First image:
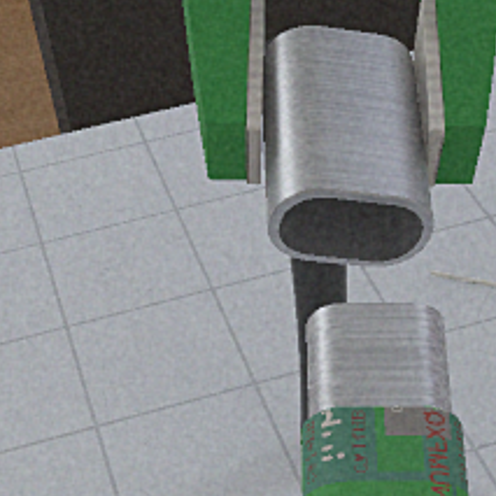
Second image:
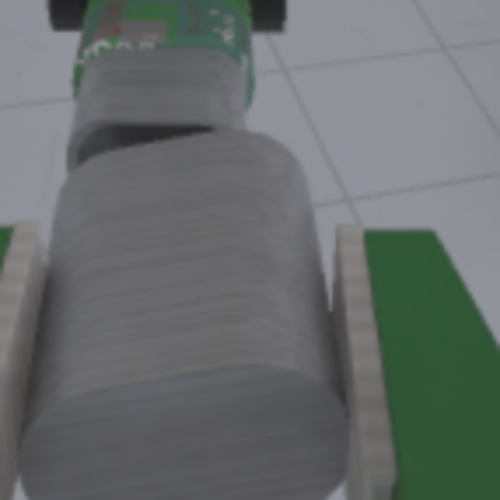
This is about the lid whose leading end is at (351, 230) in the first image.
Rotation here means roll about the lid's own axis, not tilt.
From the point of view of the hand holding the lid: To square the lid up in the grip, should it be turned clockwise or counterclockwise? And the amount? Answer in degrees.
11° clockwise

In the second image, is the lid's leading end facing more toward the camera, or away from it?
away

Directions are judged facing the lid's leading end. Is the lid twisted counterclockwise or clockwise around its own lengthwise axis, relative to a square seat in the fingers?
clockwise
